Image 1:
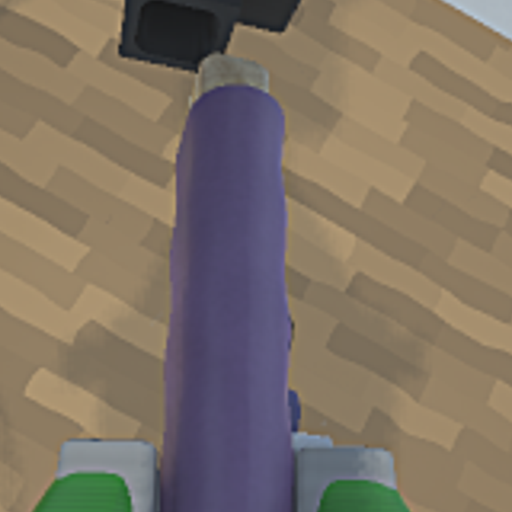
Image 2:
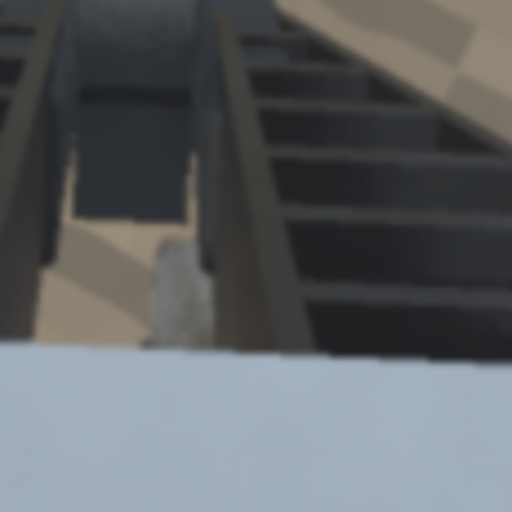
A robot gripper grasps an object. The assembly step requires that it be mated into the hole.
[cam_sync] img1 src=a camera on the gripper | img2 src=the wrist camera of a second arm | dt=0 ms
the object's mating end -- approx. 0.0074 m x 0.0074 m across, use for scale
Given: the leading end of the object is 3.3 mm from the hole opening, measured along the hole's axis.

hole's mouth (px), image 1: x=176, y=33
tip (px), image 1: x=229, y=78
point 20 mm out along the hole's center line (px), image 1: x=158, y=198
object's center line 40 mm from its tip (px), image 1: x=224, y=406
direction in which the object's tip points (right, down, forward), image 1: [0.01, -0.87, 0.50]
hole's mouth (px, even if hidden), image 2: x=130, y=205
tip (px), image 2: x=191, y=239
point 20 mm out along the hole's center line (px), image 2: x=120, y=422
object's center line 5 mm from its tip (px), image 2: x=190, y=295
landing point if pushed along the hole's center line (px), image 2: x=192, y=204
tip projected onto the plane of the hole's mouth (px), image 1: x=231, y=53
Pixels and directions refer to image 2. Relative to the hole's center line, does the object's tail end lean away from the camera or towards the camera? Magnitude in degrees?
towards, 12°
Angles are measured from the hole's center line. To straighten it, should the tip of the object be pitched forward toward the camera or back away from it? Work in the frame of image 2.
The tip should be pitched forward toward the camera.
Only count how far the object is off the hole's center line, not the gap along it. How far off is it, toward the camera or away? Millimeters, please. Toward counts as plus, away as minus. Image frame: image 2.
-1 mm
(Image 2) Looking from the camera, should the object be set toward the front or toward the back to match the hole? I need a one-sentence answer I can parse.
It should be set toward the front.
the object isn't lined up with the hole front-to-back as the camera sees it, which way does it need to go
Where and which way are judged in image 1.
forward, toward the camera
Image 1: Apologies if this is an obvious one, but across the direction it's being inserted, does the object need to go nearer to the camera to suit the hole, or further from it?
nearer
